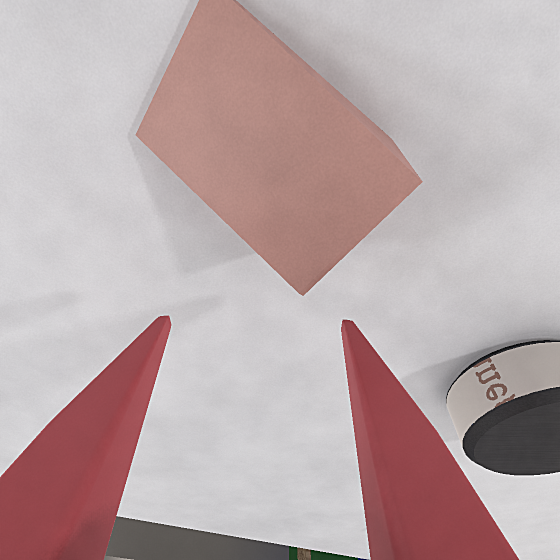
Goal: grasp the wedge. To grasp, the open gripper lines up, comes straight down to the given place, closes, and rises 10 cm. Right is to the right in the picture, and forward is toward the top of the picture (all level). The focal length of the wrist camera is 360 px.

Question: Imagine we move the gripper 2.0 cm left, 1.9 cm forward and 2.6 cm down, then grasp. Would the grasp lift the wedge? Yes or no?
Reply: No
